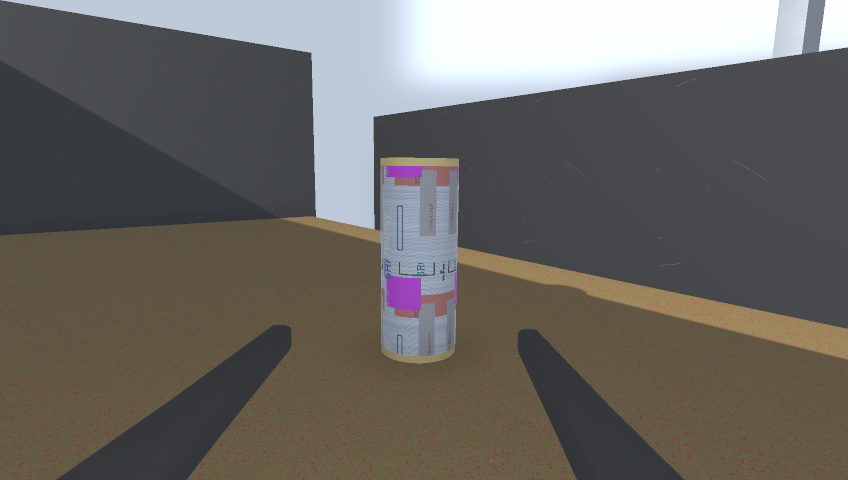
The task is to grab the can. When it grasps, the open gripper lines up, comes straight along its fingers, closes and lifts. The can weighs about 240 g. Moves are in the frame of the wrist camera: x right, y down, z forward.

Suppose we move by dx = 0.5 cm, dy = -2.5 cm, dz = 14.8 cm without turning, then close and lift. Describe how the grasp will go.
It's held firmly, and lifts cleanly.
